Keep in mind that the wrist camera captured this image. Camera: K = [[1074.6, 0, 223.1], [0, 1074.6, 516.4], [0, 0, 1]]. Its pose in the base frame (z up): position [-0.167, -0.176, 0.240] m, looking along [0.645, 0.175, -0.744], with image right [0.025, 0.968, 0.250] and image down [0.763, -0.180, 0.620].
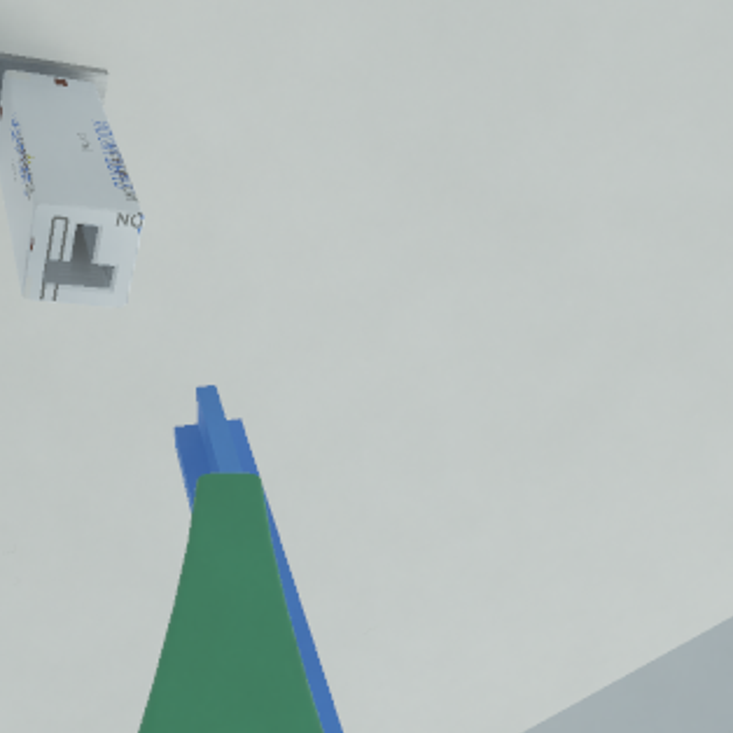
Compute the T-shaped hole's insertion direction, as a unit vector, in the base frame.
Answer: [-0.08, 0.02, -1.00]
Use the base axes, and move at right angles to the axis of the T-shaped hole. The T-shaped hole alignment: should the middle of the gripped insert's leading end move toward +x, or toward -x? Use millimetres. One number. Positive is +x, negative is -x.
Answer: -14
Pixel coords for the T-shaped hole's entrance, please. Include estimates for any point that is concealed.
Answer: (82, 257)
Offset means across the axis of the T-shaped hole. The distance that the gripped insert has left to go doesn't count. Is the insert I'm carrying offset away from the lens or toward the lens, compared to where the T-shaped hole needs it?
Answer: It's offset away from the lens.
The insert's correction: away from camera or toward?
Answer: Toward the camera.
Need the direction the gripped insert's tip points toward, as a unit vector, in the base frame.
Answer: [-0.01, 0.08, -1.00]
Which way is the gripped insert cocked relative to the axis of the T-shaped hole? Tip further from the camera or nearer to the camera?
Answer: Further
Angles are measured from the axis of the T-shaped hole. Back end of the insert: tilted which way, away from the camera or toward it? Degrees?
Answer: Toward the camera, 4°
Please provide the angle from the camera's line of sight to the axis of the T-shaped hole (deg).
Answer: 31
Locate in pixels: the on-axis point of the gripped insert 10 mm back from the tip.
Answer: (217, 449)
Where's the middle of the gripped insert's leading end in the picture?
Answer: (207, 414)
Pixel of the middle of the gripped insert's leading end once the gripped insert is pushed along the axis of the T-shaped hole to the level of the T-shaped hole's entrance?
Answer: (169, 310)
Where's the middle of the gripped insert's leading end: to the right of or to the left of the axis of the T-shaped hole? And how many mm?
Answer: 12 mm right
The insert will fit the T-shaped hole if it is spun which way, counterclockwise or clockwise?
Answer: clockwise
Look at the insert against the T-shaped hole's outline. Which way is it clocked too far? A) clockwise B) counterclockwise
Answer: B
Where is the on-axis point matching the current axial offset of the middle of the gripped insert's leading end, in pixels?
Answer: (111, 362)
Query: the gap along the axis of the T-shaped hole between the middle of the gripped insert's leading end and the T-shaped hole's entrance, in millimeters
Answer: 33
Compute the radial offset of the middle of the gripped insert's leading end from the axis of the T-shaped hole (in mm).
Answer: 21
